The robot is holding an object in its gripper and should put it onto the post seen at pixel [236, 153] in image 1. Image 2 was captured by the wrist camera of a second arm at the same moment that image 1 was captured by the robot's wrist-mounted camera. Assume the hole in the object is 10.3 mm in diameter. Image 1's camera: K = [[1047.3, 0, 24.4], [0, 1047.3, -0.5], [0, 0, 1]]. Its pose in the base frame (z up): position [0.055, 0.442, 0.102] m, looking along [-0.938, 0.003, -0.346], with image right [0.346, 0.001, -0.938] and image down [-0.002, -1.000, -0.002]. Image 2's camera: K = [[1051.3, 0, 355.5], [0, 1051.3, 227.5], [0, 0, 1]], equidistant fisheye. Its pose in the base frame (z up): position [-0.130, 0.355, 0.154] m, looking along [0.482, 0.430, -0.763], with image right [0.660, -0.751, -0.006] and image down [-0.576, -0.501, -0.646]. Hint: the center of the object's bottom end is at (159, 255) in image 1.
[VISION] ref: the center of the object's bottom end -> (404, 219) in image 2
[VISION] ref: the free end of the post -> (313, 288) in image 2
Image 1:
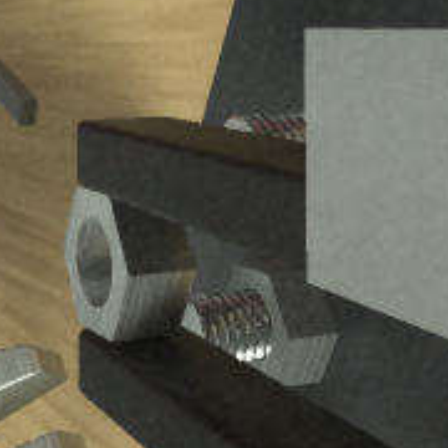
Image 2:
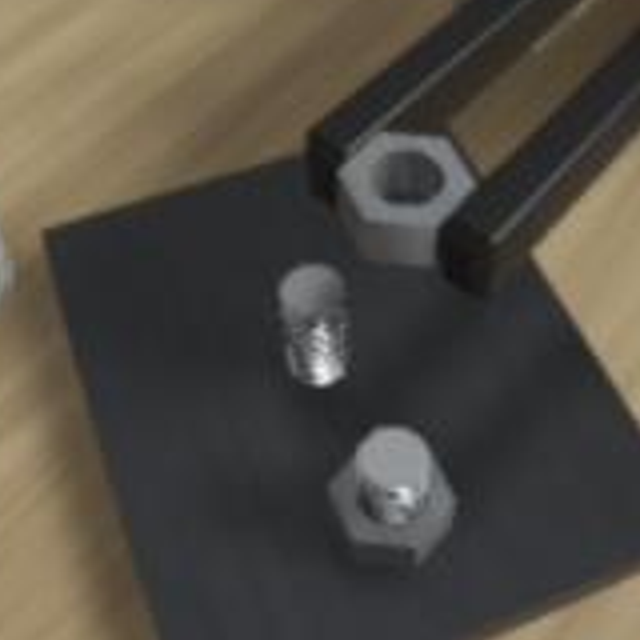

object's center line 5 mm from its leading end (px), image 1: (121, 258)
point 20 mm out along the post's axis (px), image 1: (96, 161)
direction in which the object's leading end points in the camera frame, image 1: [0.94, 0.00, 0.35]
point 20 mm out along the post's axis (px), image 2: (307, 199)
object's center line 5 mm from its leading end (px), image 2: (405, 195)
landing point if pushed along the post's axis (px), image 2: (401, 288)
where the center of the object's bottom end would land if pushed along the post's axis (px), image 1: (274, 244)
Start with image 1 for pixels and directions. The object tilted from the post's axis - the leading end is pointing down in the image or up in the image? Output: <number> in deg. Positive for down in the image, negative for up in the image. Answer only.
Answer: 0
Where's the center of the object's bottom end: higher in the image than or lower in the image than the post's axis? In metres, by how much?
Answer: lower, 0.0116 m
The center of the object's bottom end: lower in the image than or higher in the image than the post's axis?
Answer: lower
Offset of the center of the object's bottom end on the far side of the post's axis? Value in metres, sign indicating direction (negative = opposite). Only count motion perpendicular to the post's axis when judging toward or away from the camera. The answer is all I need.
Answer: -0.0065
